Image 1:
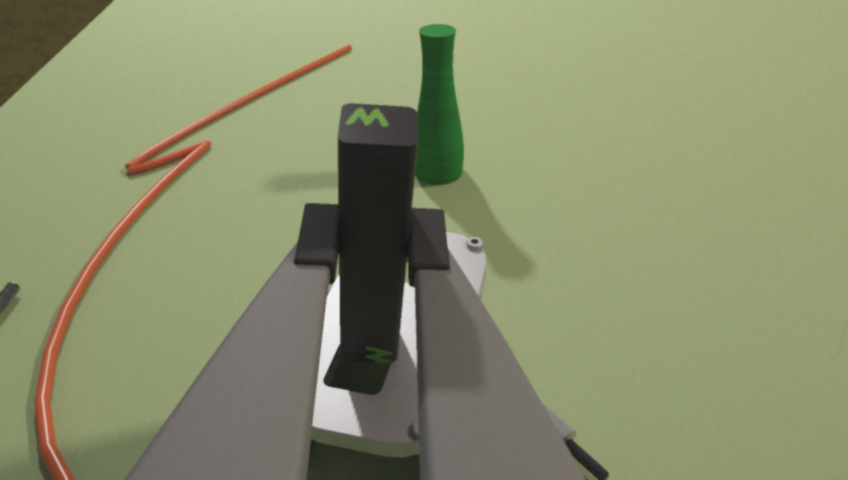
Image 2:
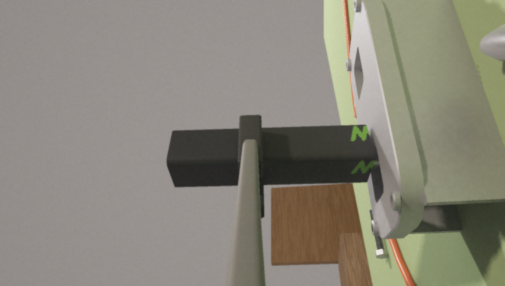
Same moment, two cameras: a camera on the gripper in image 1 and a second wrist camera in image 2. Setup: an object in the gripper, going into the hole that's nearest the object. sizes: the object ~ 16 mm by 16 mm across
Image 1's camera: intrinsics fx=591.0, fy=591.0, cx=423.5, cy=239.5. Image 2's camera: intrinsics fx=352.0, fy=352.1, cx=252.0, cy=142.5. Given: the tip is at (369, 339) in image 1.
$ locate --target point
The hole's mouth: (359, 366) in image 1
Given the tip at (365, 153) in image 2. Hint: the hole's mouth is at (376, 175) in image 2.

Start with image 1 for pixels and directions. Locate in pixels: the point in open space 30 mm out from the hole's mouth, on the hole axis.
(348, 286)
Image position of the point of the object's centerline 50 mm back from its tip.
(375, 195)
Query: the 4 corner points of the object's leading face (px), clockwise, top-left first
(342, 316), (398, 318), (398, 362), (338, 361)
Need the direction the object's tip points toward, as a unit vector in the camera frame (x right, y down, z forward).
[-0.09, 0.75, 0.65]
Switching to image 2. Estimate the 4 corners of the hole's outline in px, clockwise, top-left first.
(375, 143), (384, 191), (376, 205), (368, 162)
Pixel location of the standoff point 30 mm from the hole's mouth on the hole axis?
(288, 180)
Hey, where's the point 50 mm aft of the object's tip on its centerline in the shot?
(225, 157)
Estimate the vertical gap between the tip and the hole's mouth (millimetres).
2.3 mm
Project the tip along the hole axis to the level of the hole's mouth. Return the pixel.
(372, 153)
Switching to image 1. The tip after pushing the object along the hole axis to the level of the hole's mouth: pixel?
(370, 344)
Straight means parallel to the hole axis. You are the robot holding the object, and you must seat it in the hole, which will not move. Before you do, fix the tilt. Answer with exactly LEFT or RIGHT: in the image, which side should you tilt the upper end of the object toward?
LEFT
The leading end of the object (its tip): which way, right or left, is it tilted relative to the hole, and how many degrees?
Left, 6°
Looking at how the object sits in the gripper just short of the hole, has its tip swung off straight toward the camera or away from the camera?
Its tip has swung 3° away from the camera.
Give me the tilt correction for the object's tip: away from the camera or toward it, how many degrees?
Toward the camera, 3°
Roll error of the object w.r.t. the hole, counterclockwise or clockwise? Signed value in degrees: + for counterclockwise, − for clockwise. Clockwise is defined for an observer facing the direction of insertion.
16
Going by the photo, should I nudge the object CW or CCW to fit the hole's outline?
Nudge it 16° CW.
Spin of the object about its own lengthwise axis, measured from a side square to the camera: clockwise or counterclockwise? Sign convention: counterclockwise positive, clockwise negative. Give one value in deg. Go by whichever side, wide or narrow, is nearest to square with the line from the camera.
0
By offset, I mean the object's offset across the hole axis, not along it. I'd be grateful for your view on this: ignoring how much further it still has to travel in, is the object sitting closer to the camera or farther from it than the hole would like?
farther
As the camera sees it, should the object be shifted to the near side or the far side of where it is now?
the near side
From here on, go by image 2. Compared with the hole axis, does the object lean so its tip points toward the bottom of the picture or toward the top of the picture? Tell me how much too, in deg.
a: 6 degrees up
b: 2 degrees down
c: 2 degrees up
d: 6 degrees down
b
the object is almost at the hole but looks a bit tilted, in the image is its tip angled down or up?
its tip is angled down.
